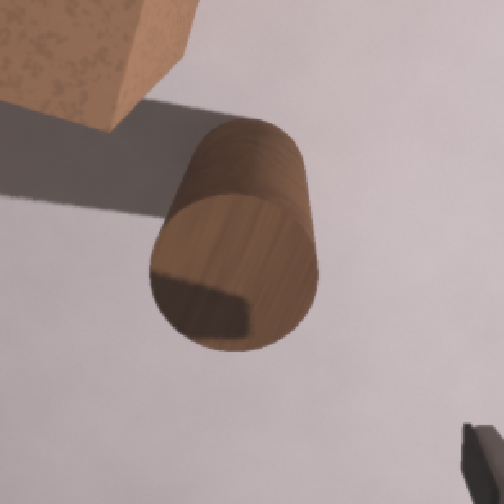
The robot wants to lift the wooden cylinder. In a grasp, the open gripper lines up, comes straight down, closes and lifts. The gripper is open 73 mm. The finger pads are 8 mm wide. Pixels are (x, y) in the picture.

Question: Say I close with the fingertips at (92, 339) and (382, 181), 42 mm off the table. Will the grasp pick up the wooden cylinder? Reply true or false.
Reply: true
